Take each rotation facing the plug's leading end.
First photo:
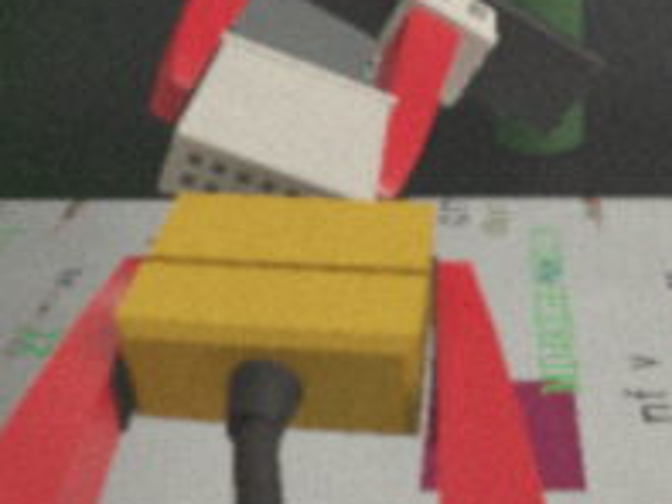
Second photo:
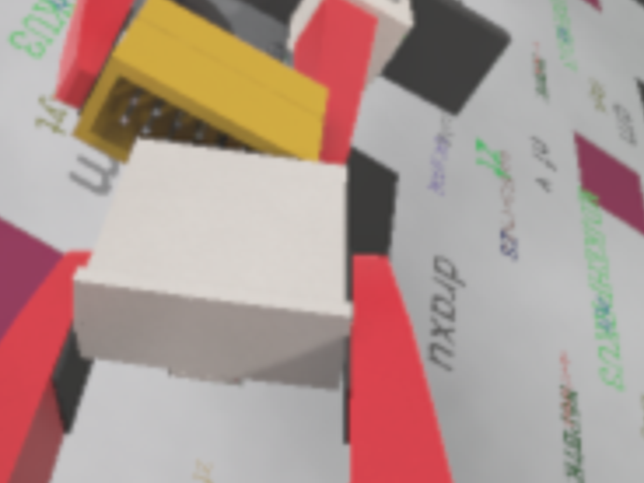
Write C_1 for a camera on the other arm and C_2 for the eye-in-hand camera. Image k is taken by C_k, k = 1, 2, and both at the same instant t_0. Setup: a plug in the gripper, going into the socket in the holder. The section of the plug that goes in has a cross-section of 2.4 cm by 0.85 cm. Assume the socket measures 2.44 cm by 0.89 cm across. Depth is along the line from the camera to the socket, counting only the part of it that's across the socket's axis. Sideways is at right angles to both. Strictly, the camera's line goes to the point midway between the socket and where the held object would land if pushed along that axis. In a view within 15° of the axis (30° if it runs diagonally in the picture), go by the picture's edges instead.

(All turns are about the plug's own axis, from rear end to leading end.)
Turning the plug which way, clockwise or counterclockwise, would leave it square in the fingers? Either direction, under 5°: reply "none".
clockwise
